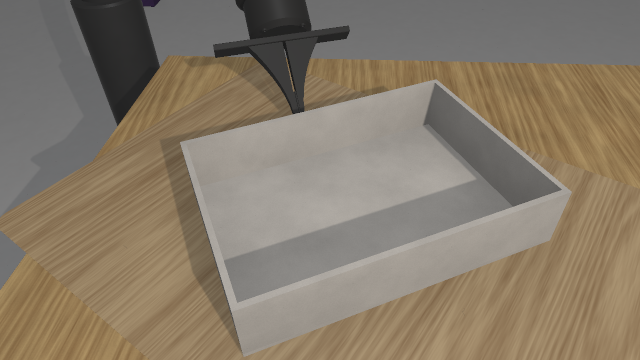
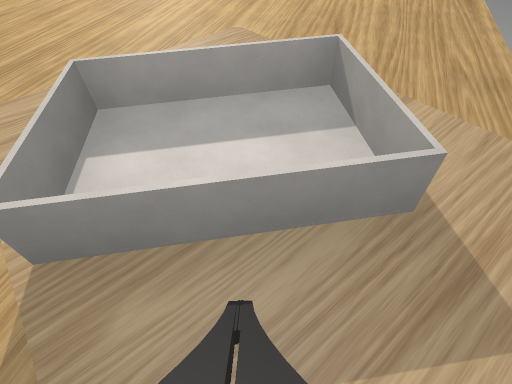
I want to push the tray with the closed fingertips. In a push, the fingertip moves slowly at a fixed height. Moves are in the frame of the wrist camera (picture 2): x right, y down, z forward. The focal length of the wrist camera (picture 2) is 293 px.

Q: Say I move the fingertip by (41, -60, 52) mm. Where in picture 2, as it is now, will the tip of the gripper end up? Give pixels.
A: (312, 175)

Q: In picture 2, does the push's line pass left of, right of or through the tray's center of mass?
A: Right of it

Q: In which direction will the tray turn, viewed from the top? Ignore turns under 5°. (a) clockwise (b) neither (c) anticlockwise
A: c

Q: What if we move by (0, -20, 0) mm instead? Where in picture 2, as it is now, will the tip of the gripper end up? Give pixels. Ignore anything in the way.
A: (240, 259)
